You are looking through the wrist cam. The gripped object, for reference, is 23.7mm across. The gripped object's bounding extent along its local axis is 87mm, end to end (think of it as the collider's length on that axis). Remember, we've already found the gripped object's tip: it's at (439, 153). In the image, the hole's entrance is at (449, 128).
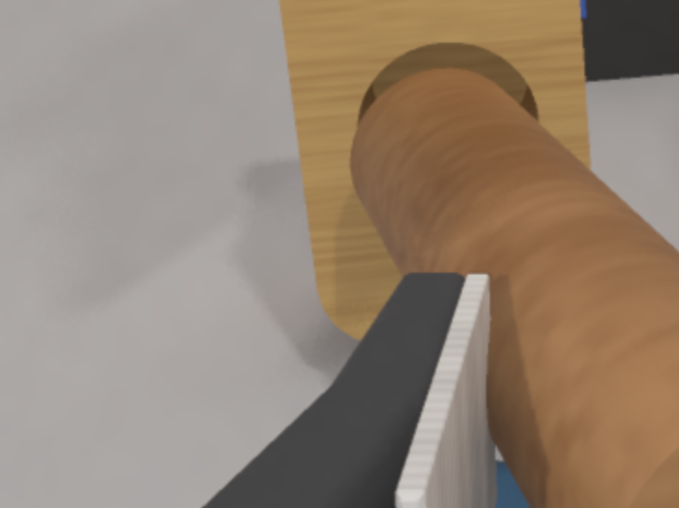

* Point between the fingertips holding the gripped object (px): (664, 387)
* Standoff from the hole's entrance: 8 mm
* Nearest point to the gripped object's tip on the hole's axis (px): (448, 149)
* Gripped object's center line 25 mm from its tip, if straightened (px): (436, 234)
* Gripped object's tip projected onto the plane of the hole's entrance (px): (440, 132)
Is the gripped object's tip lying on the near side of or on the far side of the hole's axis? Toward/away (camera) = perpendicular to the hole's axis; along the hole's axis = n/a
Far side
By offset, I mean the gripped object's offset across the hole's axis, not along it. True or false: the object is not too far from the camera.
False
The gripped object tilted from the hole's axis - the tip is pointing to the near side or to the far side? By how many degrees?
2° to the far side
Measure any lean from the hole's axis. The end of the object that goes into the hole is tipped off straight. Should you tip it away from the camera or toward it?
toward
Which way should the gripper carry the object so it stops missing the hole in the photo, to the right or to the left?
It should carry it to the right.
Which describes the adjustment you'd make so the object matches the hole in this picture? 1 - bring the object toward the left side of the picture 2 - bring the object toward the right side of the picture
2
